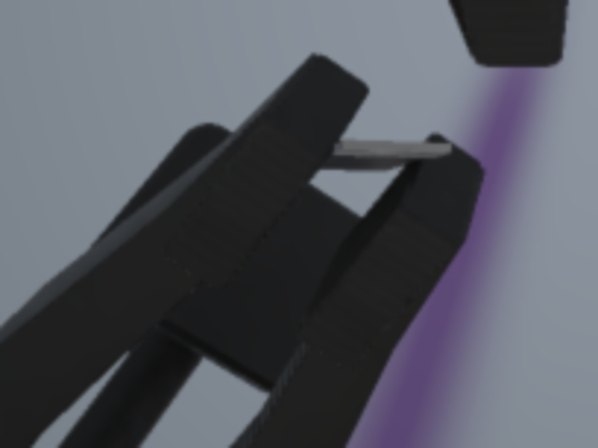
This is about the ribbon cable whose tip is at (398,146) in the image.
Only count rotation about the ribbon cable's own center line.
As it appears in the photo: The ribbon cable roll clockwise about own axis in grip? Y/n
No
